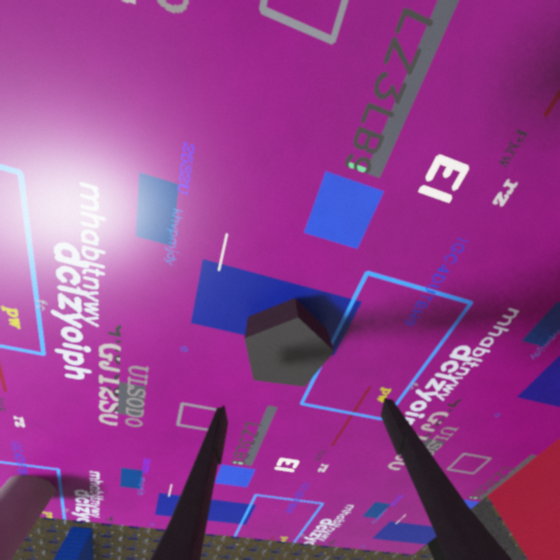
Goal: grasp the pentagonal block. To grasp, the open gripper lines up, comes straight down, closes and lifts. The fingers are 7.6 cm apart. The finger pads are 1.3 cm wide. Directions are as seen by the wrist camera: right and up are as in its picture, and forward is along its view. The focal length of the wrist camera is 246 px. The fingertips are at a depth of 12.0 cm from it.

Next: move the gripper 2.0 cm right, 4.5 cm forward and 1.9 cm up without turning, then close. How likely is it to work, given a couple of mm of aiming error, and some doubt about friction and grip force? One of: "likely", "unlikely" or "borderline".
unlikely

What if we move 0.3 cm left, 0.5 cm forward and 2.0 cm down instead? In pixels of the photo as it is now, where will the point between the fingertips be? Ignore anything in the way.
(297, 445)

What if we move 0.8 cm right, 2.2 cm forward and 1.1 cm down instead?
(314, 409)
